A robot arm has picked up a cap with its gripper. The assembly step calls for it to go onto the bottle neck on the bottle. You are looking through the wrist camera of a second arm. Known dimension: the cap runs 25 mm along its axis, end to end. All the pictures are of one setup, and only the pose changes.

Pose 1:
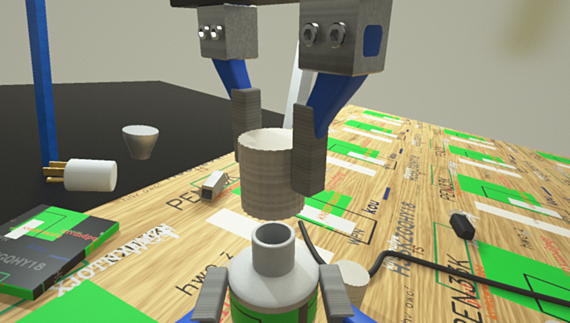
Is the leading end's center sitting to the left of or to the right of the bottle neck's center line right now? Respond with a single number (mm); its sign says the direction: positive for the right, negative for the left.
0.0

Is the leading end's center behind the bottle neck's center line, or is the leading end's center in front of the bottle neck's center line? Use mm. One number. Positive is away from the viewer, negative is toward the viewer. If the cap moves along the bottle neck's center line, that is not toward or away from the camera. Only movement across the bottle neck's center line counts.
0.0

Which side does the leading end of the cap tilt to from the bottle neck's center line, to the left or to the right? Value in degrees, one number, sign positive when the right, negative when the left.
0

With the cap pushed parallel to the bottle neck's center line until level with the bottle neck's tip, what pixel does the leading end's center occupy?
(273,233)

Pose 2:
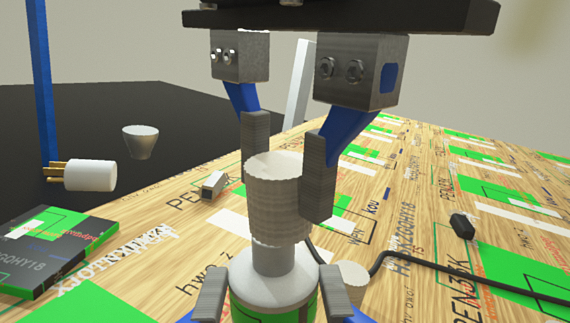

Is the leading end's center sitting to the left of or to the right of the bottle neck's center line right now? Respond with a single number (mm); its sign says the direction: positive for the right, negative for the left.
2.9

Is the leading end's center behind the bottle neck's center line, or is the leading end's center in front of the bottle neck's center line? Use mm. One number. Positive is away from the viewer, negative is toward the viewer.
-3.4

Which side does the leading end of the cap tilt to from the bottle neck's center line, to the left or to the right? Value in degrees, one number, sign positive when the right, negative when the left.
2

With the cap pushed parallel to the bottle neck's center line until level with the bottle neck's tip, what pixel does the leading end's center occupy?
(280,238)

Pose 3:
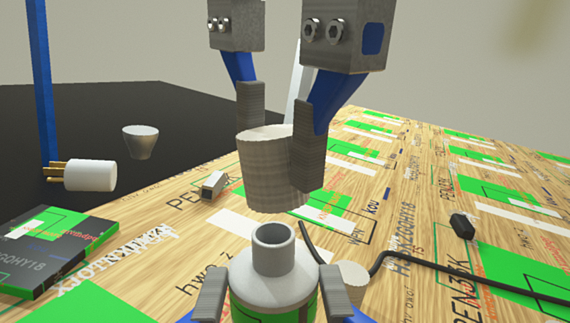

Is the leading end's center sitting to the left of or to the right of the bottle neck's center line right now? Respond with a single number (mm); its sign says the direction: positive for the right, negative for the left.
2.0

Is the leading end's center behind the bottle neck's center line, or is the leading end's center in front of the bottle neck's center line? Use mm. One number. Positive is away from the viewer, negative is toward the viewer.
0.3

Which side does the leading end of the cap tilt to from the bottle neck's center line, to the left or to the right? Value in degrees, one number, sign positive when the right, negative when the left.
7

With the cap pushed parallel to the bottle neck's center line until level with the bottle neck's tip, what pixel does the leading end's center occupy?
(278,232)

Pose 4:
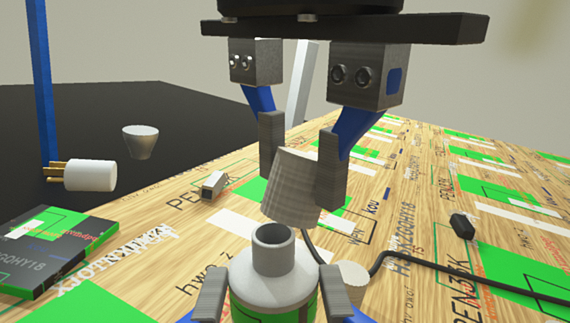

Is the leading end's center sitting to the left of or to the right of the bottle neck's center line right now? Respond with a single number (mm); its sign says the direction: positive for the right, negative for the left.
5.8

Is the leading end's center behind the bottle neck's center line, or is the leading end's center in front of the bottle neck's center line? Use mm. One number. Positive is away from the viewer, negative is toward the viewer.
4.6

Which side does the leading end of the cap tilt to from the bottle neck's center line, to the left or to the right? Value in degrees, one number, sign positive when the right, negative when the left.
-16

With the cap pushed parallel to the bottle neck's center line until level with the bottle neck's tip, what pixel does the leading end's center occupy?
(288,226)

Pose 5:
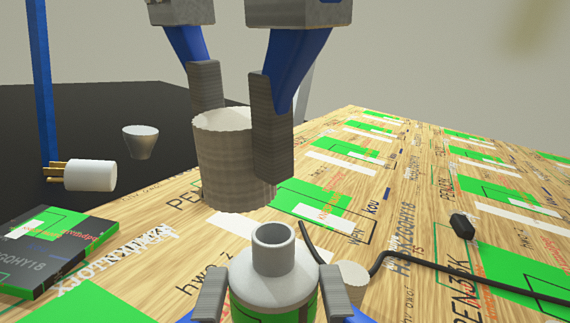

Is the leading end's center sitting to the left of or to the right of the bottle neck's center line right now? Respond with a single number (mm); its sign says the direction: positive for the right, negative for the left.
-10.8

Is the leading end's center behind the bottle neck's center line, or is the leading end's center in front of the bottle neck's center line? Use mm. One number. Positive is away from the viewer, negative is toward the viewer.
-9.9

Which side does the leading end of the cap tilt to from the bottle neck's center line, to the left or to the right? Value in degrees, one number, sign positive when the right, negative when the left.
2

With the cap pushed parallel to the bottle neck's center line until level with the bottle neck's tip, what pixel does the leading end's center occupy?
(244,251)

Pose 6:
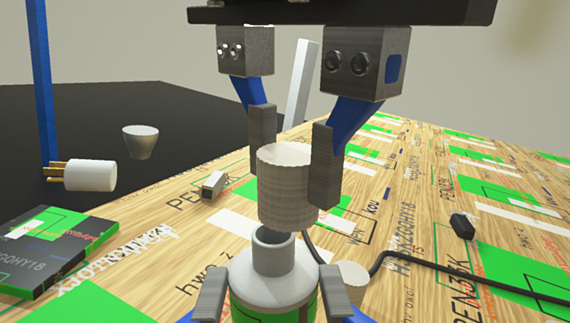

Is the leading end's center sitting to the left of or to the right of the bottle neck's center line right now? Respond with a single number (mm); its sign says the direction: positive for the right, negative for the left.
5.6

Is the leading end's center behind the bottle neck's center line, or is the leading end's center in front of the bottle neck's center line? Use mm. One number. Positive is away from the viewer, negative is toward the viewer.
2.1

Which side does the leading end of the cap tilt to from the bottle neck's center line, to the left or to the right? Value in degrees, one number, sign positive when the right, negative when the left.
0

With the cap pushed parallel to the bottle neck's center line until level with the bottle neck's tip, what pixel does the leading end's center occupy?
(287,229)

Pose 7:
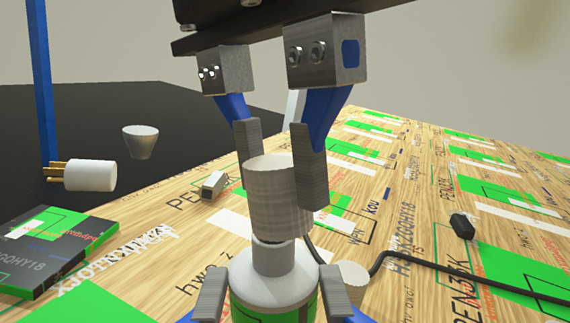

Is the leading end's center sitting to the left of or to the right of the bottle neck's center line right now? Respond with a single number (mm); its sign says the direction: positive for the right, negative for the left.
3.7

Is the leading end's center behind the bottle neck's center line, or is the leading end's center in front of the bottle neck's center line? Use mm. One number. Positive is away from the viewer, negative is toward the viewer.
-2.2

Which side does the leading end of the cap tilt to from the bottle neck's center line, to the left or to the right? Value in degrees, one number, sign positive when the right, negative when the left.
7

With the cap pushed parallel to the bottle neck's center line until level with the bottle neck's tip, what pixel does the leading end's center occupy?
(283,236)

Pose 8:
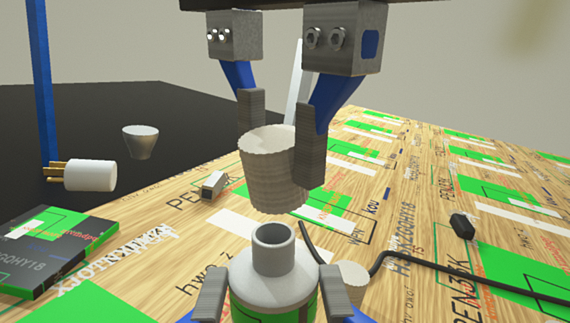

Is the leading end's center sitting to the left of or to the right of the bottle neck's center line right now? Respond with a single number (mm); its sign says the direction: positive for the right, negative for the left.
2.6

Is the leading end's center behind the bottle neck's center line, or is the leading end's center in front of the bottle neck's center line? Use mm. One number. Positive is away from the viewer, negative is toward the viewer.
7.5

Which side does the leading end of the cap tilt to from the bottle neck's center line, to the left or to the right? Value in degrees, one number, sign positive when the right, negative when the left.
8

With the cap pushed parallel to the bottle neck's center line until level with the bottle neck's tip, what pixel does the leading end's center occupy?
(279,221)
